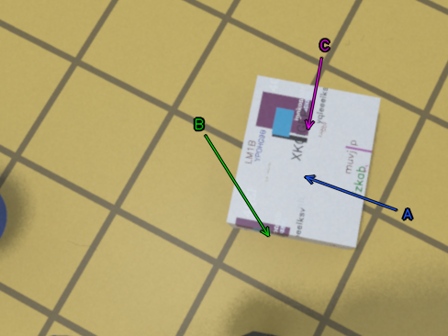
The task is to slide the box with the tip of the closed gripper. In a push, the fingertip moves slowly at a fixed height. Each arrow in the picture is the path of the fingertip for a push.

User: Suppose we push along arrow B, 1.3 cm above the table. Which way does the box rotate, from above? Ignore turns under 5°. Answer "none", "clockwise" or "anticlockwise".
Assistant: anticlockwise
